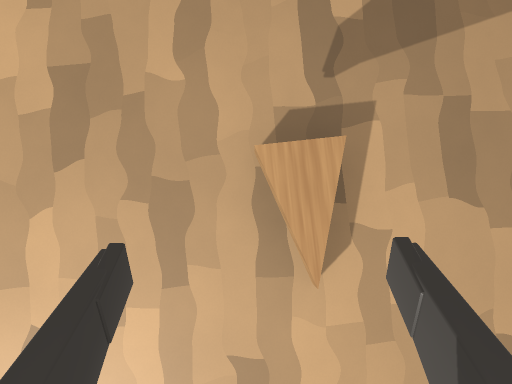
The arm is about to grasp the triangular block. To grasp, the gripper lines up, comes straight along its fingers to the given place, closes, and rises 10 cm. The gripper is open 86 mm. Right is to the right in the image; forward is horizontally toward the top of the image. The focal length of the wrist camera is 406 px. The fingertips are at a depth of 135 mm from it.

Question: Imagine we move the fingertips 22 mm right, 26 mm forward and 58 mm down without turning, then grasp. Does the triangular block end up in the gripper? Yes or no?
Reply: No

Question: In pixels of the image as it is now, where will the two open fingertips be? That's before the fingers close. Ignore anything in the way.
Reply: (214, 198) and (393, 194)

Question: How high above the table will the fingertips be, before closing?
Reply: 31 mm

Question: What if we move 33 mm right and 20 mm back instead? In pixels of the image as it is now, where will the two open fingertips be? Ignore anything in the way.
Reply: (229, 325) and (492, 320)

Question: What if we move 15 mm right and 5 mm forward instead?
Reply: (174, 247) and (432, 241)

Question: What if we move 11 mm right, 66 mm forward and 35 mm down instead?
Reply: (185, 102) and (384, 98)
